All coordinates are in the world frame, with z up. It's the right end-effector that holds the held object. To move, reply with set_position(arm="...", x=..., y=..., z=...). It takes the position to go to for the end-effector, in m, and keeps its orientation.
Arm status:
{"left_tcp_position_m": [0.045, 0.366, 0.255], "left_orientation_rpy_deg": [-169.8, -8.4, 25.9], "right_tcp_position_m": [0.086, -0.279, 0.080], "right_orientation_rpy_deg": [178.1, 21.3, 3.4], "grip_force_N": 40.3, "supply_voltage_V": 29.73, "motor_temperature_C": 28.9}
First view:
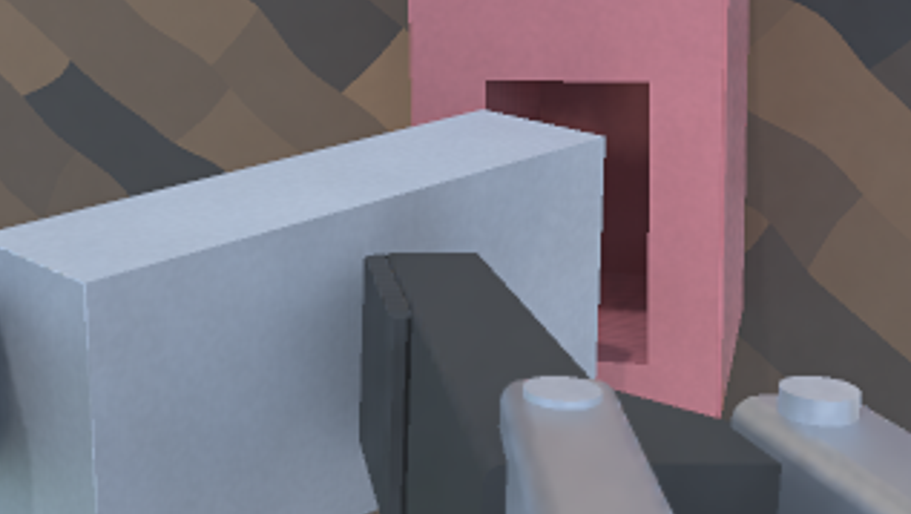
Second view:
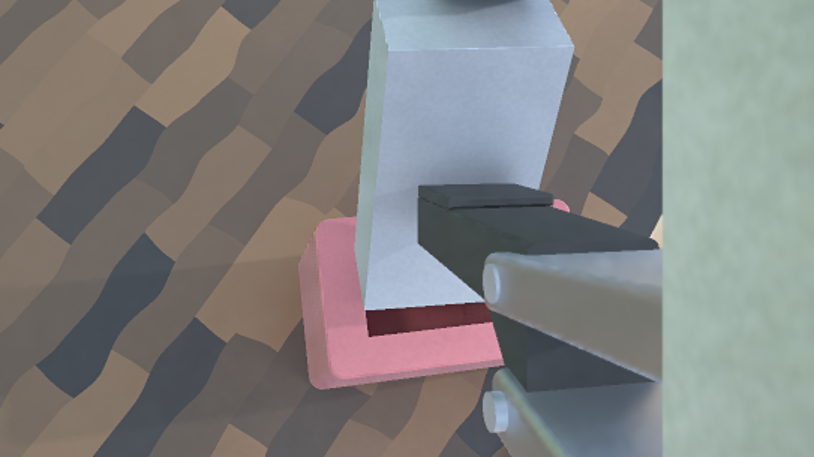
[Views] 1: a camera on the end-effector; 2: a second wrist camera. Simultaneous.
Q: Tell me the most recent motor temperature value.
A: 28.9 C
